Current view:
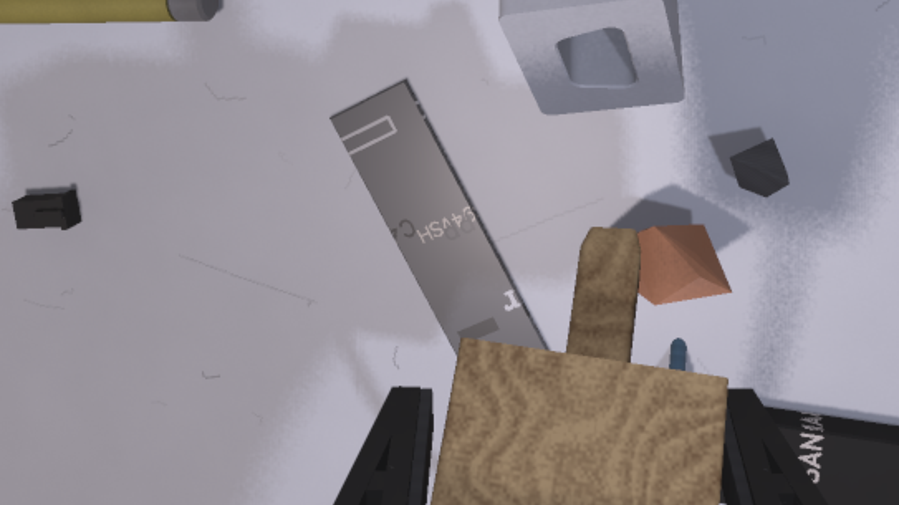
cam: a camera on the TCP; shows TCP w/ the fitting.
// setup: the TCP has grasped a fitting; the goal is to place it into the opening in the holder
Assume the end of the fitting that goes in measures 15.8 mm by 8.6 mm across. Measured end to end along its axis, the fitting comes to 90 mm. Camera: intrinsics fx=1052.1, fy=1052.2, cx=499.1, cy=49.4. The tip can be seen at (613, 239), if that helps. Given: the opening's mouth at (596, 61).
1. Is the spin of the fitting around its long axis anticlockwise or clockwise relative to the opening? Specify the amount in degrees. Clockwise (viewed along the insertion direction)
9° clockwise

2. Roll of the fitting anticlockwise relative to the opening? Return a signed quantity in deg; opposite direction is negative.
-9

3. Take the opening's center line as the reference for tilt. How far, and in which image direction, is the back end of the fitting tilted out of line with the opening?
9° to the left

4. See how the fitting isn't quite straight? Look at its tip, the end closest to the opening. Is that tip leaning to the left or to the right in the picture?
Right

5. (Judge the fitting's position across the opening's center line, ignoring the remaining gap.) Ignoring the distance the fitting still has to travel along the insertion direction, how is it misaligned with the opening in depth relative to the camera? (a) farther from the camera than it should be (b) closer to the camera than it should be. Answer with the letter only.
a

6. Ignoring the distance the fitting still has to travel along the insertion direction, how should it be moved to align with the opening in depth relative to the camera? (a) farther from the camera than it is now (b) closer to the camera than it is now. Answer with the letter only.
b

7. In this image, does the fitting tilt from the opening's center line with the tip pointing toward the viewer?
yes

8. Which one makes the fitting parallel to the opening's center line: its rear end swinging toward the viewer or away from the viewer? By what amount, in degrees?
4° toward

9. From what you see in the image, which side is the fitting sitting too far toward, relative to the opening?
The right

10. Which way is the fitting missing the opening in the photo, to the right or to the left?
It's missing it to the right.

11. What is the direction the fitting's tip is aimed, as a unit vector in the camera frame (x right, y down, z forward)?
[0.17, -0.88, 0.44]

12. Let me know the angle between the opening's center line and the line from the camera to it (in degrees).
59

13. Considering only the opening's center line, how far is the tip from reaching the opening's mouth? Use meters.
0.0276 m

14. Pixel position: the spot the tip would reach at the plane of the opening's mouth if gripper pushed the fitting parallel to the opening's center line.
(607, 76)

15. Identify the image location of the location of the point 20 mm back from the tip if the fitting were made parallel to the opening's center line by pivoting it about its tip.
(618, 378)

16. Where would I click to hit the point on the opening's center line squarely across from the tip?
(601, 227)
